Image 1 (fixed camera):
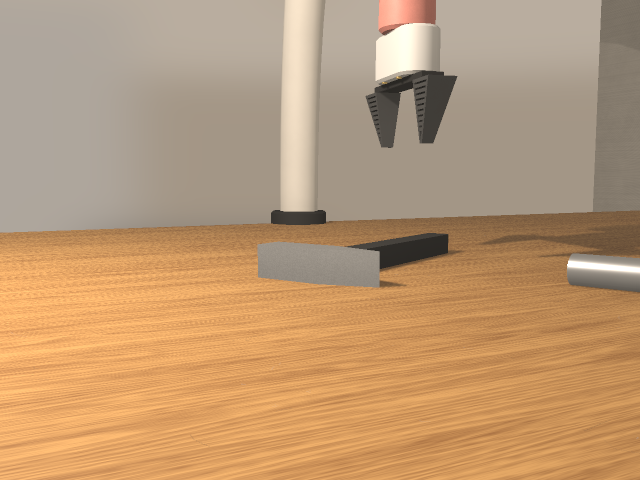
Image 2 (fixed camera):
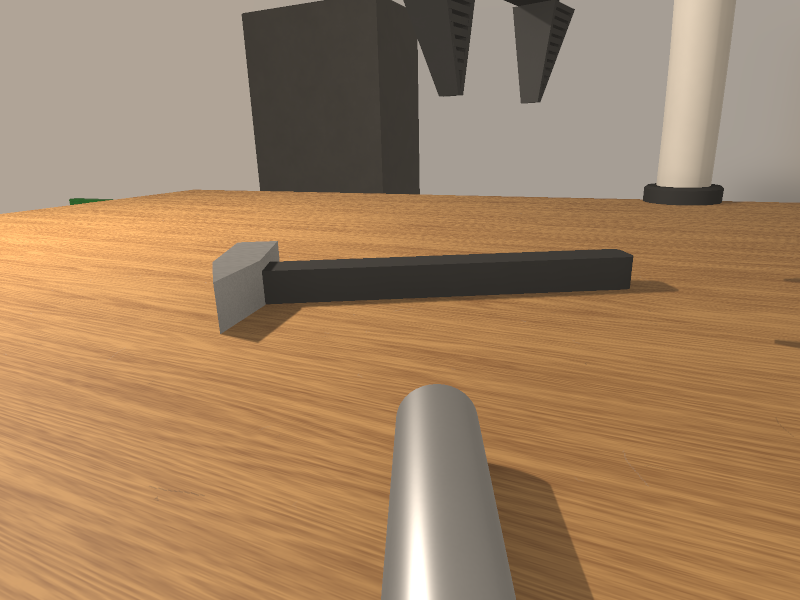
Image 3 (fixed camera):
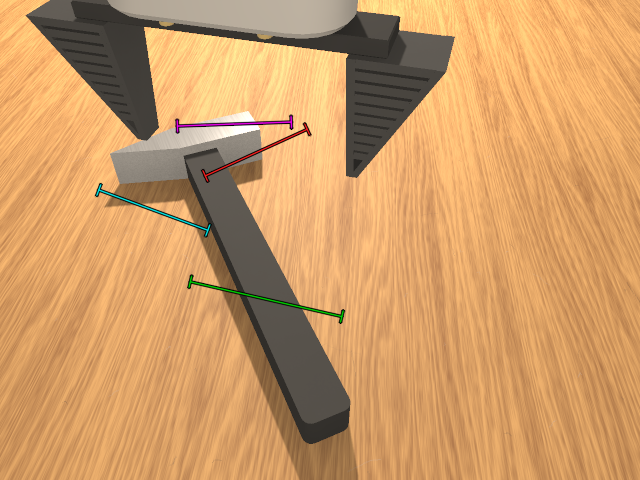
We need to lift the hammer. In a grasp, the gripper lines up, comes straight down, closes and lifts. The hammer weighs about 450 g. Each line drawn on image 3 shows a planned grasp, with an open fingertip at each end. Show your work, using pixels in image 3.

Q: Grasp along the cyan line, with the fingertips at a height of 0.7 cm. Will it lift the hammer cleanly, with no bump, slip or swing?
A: Open fingertips: [98, 189] and [207, 230]
Way in: a finger hits the hammer at [216, 212].
Answer: No.
